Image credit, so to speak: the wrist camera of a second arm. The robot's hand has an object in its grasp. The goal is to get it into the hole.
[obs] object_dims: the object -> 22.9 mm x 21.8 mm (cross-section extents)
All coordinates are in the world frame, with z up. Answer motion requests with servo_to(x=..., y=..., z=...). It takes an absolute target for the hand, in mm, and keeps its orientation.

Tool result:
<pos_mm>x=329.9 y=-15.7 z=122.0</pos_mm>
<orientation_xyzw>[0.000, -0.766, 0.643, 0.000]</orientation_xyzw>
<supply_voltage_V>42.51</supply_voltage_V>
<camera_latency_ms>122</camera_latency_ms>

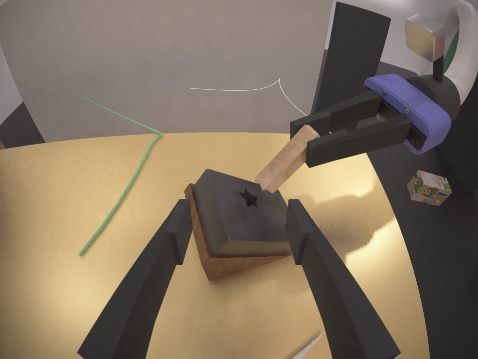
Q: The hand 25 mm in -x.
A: servo_to(x=304.9, y=-15.7, z=122.0)
